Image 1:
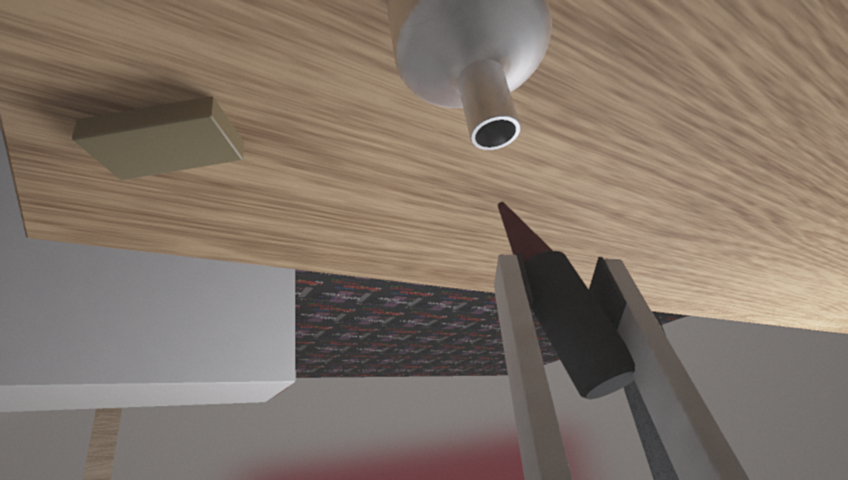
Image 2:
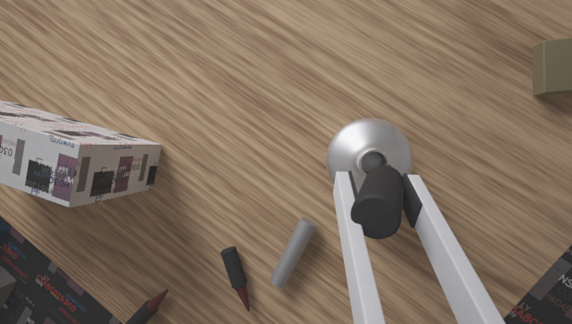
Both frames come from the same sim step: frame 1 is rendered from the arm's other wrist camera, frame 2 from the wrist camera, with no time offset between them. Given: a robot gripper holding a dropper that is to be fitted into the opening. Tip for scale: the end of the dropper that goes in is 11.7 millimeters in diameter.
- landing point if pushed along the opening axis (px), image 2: [381, 163]
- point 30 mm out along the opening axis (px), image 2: [380, 167]
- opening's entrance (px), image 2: [374, 163]

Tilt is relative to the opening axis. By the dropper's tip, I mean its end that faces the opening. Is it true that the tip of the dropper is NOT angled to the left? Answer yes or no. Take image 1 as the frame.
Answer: no

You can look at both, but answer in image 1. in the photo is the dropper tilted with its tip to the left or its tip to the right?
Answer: left
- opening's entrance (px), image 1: [495, 134]

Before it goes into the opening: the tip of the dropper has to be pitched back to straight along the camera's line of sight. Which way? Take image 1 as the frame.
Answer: Toward the lens
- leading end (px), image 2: [388, 166]
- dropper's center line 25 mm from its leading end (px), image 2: [384, 182]
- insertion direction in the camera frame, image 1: [-0.13, -0.88, 0.46]
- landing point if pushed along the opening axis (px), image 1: [483, 136]
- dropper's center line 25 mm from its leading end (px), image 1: [538, 265]
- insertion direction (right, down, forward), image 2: [0.21, -0.06, 0.98]
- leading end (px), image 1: [500, 204]

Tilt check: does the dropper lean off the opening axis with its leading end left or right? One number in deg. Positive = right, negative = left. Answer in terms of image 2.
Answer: 11

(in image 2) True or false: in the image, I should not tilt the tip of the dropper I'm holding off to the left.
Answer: False
